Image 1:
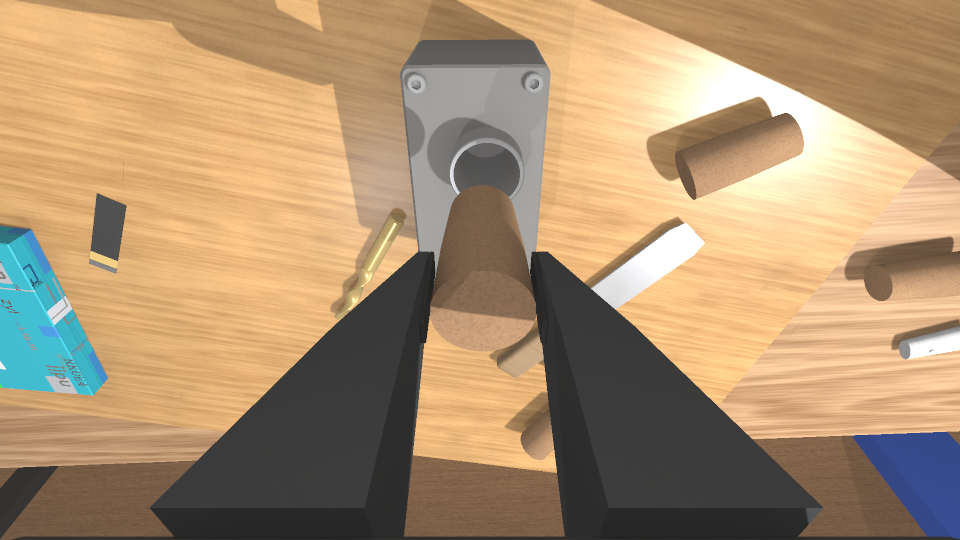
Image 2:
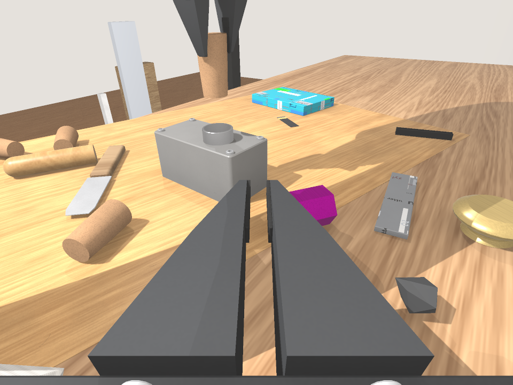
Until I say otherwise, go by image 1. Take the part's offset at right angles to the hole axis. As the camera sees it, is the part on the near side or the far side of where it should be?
the far side
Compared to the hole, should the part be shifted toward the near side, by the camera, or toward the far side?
Toward the near side, 0.8 mm.
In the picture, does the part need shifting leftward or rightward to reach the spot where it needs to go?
It needs shifting rightward.
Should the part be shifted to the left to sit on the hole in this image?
No
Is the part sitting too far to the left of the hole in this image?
Yes
